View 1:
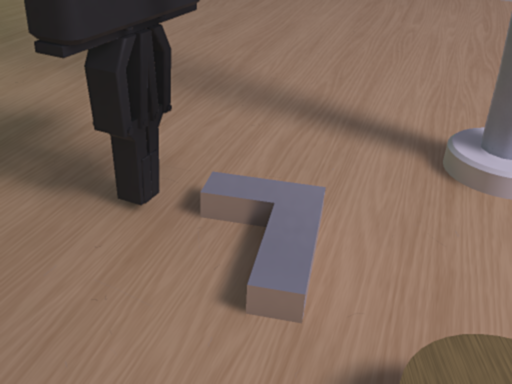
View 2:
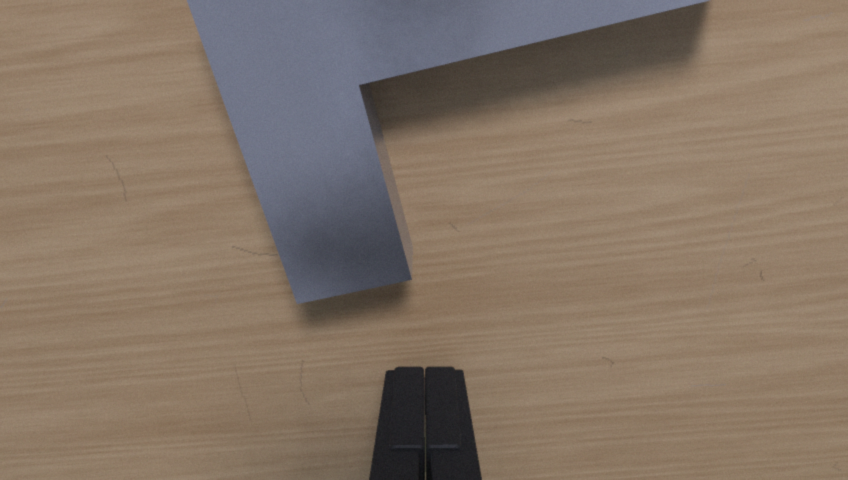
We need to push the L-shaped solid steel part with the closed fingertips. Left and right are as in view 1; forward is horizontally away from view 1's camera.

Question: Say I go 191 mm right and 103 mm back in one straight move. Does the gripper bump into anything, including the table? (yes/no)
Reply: yes
